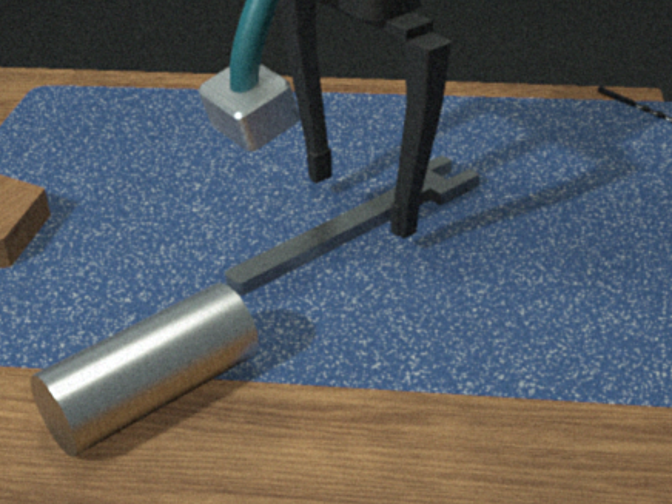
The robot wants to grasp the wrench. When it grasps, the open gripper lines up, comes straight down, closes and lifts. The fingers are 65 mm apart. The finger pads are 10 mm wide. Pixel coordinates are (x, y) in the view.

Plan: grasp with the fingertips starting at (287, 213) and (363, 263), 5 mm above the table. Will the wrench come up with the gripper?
Yes
